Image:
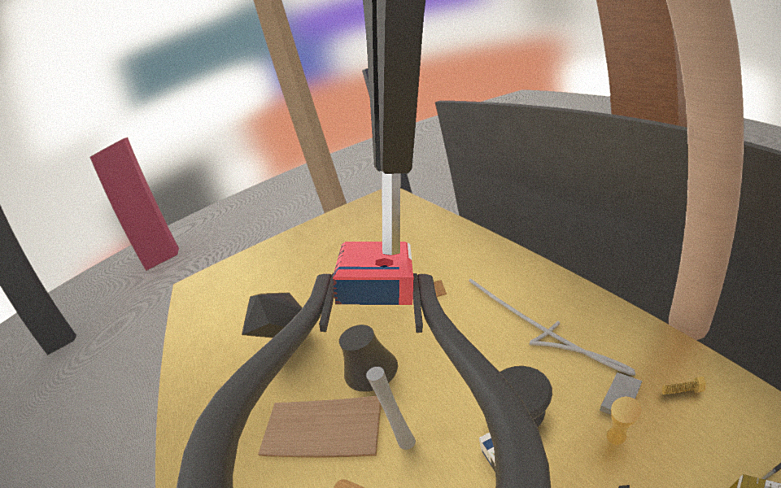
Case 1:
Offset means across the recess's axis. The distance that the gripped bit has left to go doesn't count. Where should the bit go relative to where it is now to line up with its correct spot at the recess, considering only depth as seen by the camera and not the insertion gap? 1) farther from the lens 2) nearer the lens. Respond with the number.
1
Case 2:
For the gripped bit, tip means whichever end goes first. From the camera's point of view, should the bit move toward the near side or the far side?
Toward the far side.
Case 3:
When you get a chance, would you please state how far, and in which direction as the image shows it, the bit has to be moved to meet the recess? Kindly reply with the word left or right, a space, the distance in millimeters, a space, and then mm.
left 3 mm
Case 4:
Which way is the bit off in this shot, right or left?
It's off to the right.
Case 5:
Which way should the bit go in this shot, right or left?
It should go left.
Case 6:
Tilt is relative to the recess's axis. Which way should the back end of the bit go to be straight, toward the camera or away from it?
Toward the camera, by 9°.
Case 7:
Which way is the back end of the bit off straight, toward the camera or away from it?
Away from the camera, by 9°.
